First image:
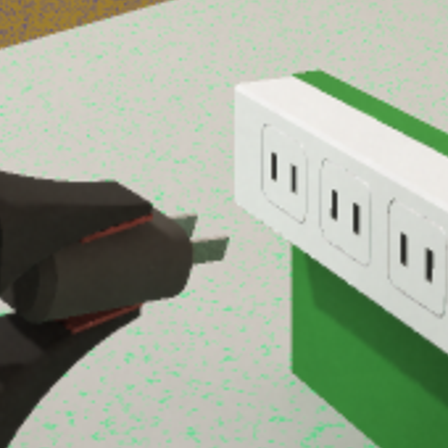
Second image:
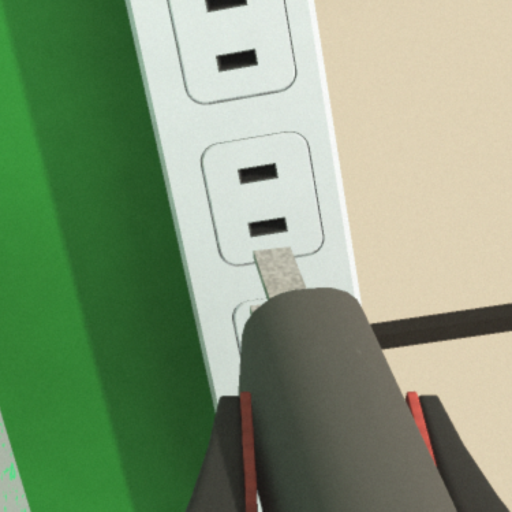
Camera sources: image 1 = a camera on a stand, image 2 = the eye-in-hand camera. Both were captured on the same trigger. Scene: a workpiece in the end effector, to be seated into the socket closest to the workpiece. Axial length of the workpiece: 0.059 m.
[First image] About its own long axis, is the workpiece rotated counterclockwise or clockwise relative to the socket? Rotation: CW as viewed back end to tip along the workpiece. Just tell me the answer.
Clockwise
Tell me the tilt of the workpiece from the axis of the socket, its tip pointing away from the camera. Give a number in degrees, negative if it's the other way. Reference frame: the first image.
20
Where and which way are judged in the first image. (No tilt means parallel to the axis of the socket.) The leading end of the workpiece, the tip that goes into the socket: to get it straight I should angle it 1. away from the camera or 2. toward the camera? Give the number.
2
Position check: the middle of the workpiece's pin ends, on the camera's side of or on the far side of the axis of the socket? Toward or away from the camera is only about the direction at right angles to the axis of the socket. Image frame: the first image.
Far side
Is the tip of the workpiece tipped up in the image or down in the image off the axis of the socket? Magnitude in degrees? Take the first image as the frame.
2 degrees down
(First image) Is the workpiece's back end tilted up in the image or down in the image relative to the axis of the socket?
Up
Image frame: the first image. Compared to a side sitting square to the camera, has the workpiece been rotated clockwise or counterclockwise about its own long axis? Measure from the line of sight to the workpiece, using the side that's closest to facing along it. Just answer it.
Clockwise
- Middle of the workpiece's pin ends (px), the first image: x=209, y=235
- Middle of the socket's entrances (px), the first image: x=345, y=212
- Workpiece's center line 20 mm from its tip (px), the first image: x=145, y=245
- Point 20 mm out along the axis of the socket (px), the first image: x=275, y=225
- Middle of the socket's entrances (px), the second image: x=262, y=200
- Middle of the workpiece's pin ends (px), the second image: x=268, y=278
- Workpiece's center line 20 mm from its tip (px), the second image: x=300, y=371
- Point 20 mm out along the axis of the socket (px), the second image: x=266, y=241
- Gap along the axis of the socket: 37.2 mm
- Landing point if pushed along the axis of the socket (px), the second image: x=261, y=195
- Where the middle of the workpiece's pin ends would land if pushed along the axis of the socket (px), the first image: x=342, y=210
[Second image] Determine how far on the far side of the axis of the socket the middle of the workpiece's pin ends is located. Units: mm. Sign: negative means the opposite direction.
-1.3
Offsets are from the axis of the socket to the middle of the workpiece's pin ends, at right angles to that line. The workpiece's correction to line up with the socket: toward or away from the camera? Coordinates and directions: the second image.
Away
